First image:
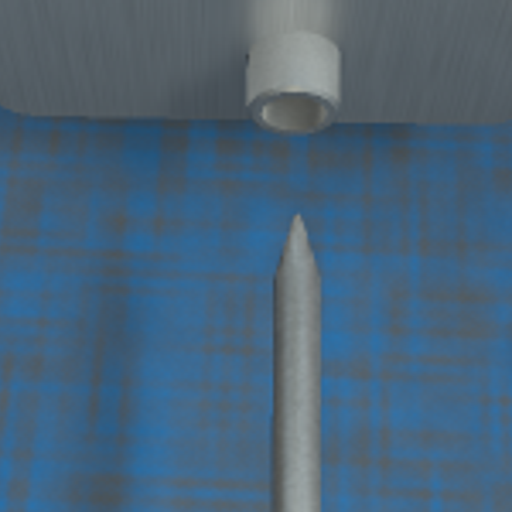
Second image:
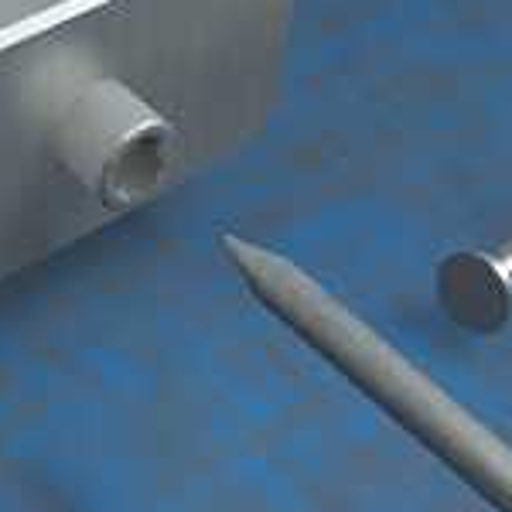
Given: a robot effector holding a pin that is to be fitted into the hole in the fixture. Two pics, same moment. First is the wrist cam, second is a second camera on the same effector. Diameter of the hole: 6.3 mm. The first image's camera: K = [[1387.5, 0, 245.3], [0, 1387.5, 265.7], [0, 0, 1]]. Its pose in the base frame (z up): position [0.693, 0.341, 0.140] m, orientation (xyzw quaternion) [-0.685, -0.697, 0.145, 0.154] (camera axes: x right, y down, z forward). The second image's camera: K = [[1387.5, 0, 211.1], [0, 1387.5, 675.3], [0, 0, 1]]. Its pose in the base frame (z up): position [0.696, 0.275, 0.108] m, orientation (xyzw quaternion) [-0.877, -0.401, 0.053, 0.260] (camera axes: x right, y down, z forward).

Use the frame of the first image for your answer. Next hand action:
It's lined up and straight, so push it straight in.
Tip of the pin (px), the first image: [297, 215]
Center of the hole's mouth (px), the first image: [294, 114]
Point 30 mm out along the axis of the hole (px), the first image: [294, 407]
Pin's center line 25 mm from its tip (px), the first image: [296, 473]
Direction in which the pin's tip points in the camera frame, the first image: [0.02, -0.91, 0.41]
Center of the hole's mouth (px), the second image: [139, 167]
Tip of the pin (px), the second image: [225, 238]
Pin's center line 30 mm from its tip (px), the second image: [474, 454]
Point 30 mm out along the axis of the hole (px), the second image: [377, 371]
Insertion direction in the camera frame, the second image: [-0.67, -0.67, 0.30]
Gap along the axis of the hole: 11 mm
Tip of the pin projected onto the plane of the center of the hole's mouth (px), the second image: [142, 167]
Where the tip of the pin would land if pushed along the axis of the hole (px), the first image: [297, 114]
